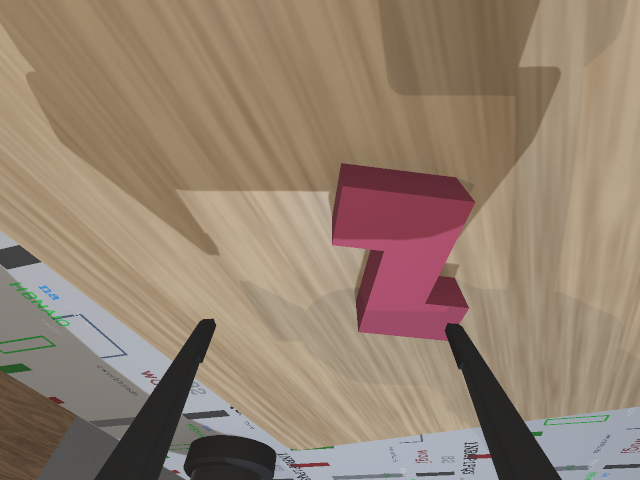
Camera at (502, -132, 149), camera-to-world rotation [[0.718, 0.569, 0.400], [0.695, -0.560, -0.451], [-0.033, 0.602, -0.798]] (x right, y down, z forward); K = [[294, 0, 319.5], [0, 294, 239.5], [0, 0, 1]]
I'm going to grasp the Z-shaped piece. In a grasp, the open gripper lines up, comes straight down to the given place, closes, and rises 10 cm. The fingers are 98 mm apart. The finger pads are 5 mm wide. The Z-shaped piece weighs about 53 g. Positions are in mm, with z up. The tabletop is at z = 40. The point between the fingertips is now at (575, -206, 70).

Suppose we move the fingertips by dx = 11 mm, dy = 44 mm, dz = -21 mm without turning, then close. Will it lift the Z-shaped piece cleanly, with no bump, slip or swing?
Yes

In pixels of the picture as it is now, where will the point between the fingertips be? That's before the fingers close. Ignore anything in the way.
(420, 251)
